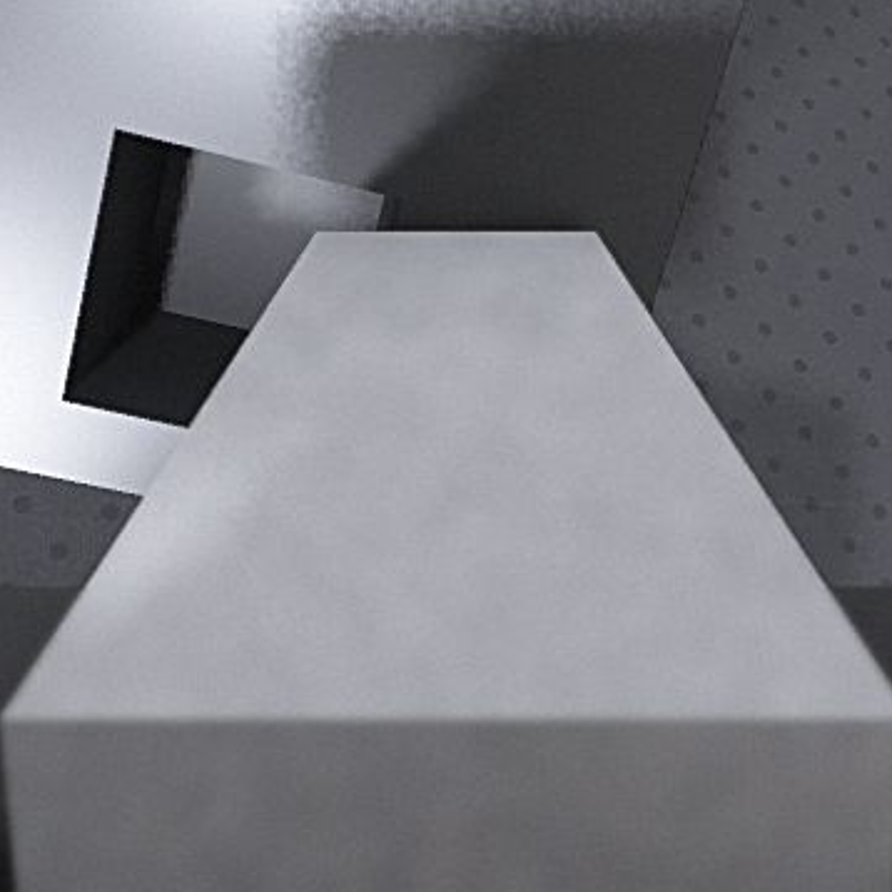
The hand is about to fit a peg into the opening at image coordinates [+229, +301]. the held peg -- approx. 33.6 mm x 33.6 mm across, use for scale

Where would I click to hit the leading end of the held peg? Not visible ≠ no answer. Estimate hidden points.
(455, 365)
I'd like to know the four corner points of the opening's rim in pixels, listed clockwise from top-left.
(114, 128), (401, 199), (335, 460), (61, 401)
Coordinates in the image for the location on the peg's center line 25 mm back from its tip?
(455, 434)
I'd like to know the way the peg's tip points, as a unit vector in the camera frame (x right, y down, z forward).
[0.00, -0.23, 0.97]
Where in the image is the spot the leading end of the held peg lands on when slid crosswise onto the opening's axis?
(226, 308)
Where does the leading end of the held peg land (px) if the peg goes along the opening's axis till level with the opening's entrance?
(454, 357)
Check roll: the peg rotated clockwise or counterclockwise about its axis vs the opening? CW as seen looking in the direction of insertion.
Counterclockwise
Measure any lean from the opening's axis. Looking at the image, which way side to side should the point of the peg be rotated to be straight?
Left
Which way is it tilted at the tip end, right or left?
right
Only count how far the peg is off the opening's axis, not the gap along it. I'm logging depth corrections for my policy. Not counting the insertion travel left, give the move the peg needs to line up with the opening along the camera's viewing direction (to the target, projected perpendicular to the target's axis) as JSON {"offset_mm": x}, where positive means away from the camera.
{"offset_mm": -4.3}
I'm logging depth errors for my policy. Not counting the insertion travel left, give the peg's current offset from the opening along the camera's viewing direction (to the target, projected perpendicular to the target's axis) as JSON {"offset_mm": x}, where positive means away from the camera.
{"offset_mm": 4.3}
